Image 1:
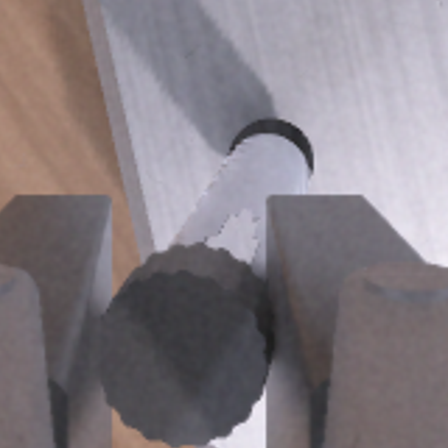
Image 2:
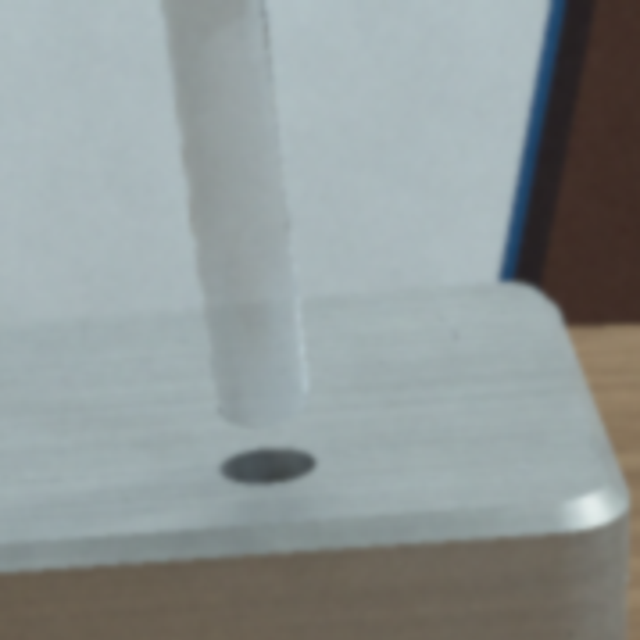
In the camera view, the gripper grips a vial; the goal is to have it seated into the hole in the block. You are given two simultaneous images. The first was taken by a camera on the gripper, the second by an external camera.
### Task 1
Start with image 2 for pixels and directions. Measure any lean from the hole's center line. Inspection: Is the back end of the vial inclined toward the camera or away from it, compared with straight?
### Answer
The back end is inclined 8° toward the camera.

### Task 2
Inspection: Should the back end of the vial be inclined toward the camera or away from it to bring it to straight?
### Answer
The back end should be inclined 8° away from the camera.

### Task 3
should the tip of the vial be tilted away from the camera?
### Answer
no

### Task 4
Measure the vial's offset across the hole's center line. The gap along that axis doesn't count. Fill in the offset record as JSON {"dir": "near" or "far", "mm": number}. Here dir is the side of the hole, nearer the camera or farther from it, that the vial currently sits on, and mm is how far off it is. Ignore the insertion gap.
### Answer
{"dir": "near", "mm": 0.6}

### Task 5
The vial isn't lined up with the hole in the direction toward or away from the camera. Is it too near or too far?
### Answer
Too near

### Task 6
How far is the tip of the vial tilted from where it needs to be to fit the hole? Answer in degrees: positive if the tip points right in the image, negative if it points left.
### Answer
+3°
